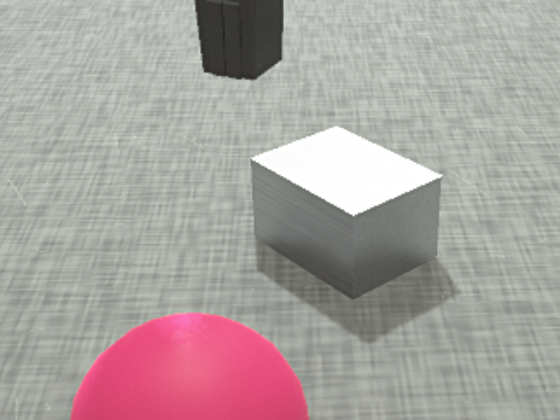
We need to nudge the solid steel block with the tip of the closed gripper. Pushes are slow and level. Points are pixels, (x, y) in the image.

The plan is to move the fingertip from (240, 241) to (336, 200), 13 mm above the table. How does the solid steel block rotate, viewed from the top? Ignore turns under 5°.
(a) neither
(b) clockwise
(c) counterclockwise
b
